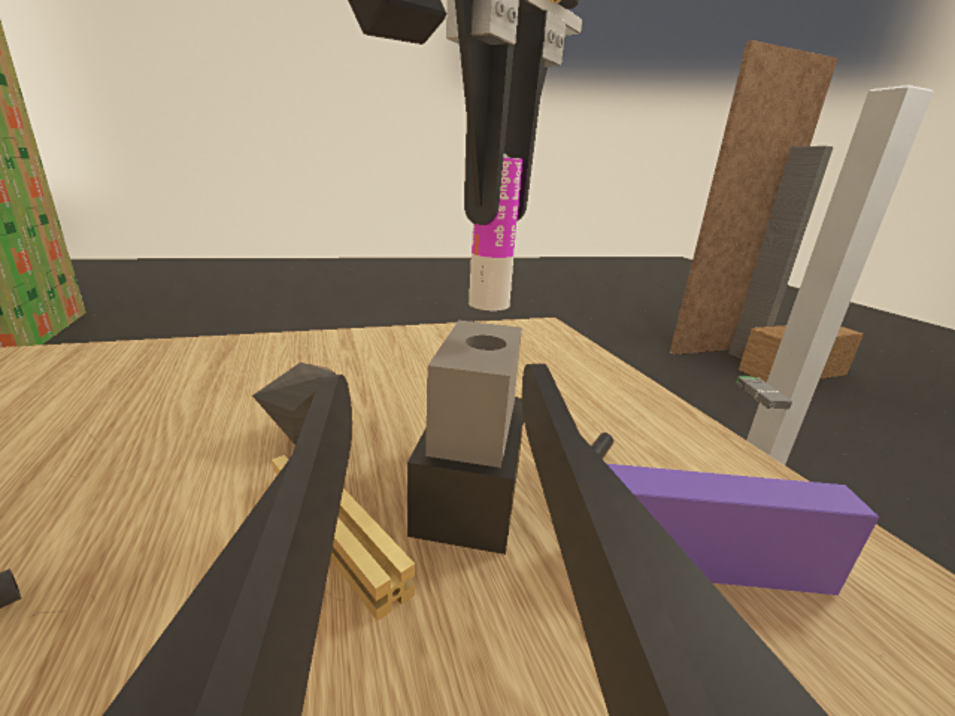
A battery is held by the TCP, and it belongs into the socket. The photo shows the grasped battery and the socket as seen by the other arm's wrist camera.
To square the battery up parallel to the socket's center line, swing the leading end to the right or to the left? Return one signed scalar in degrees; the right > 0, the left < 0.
0
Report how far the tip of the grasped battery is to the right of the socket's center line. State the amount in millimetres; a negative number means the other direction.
+0.1
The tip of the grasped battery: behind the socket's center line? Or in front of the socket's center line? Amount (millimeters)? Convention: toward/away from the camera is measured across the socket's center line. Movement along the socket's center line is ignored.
Can't tell exactly from this view: probably between 8.0 mm in front and 2.0 mm behind. I'd look again from closer, or from another side.
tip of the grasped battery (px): [489, 305]
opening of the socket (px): [486, 342]
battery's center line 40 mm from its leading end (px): [494, 225]
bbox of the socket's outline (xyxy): [465, 335, 506, 350]
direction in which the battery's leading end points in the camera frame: [-0.06, 0.92, 0.39]
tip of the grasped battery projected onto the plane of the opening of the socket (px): [486, 342]
